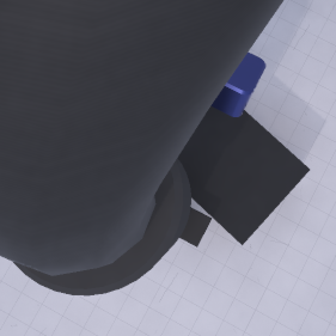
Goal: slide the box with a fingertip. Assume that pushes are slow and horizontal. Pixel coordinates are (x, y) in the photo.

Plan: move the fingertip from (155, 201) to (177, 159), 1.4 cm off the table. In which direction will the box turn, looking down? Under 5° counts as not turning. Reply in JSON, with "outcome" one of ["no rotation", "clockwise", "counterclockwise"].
{"outcome": "clockwise"}
